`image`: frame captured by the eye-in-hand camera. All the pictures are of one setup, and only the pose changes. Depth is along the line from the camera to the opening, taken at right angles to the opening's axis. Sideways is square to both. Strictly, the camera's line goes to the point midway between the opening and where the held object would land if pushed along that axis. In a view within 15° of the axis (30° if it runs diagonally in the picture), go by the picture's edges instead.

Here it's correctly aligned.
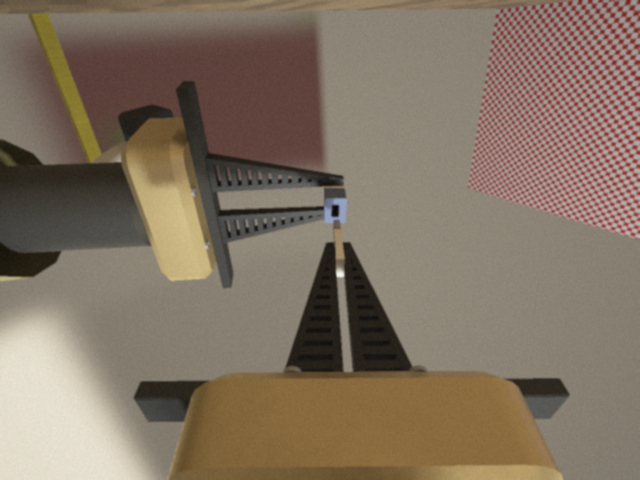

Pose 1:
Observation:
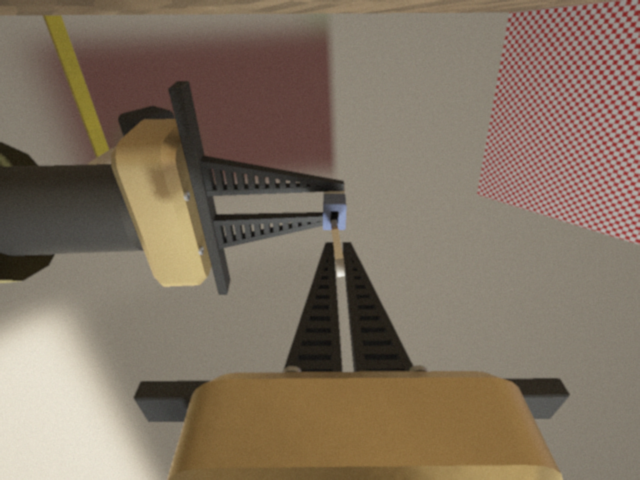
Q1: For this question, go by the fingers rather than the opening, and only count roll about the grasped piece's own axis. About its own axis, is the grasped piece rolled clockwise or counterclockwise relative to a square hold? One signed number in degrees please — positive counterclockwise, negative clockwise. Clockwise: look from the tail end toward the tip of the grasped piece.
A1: 8
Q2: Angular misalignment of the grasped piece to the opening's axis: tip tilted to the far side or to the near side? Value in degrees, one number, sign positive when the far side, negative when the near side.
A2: 0
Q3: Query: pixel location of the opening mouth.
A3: (334, 217)
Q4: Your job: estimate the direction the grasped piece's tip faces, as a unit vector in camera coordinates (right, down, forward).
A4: [-0.05, -0.60, 0.80]

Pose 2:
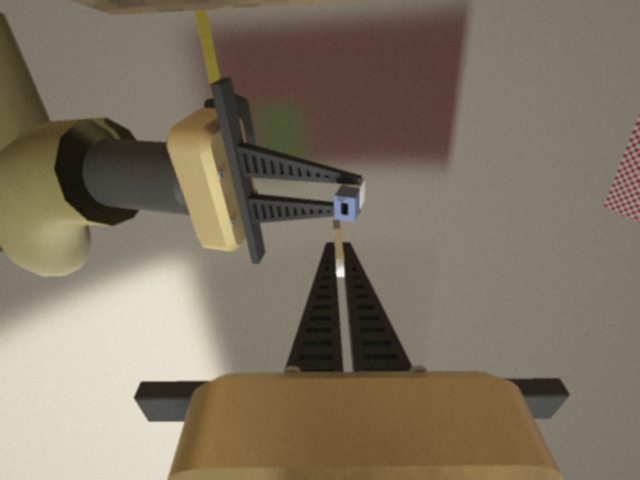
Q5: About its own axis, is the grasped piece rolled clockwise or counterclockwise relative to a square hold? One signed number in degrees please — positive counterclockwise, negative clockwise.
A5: 2
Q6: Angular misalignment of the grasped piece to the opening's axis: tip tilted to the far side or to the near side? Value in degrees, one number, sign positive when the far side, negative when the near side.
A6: 9
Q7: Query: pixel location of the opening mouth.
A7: (344, 209)
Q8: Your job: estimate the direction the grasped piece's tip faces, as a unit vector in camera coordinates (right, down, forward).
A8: [-0.01, -0.60, 0.80]

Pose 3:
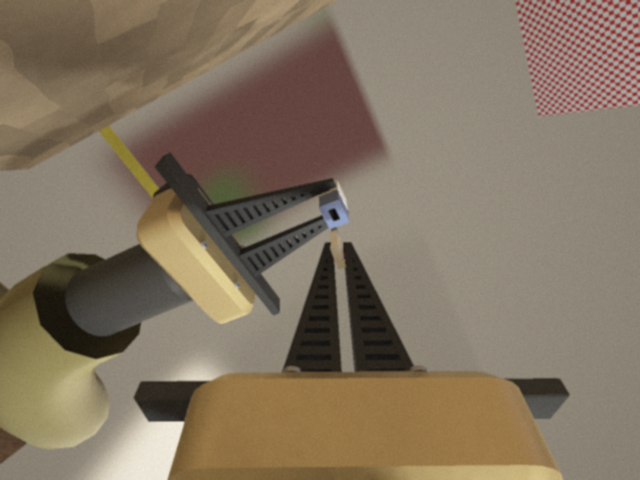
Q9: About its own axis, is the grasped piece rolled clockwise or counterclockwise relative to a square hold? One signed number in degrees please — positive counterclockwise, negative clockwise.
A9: 20
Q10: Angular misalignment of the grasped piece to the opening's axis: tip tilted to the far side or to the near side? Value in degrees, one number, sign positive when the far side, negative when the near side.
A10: 17
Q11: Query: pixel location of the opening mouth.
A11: (334, 214)
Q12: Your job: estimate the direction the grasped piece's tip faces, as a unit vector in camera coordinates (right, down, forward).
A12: [0.01, -0.34, 0.94]

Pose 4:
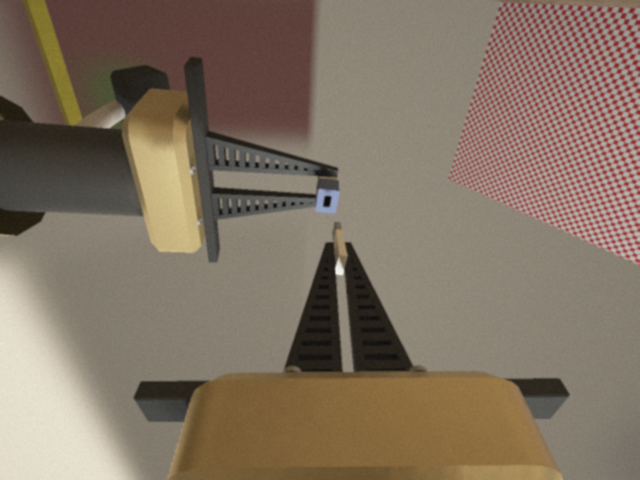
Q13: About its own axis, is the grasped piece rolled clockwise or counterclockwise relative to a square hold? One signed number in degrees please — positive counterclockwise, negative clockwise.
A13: -10
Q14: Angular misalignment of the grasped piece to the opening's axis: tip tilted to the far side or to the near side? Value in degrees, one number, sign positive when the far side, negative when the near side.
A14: 10
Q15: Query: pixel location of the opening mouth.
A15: (327, 201)
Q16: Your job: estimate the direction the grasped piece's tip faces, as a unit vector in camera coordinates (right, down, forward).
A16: [-0.02, -0.53, 0.85]

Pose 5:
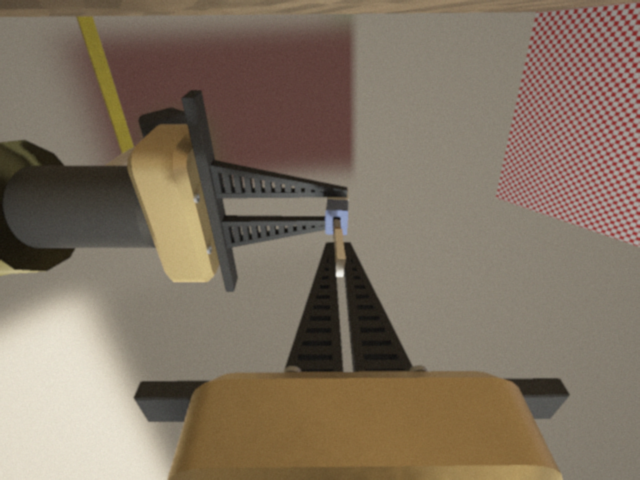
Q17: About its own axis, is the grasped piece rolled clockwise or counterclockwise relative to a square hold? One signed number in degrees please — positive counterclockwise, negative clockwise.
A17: -5
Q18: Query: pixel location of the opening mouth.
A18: (336, 222)
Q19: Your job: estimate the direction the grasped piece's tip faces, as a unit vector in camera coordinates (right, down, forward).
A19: [-0.01, -0.60, 0.80]
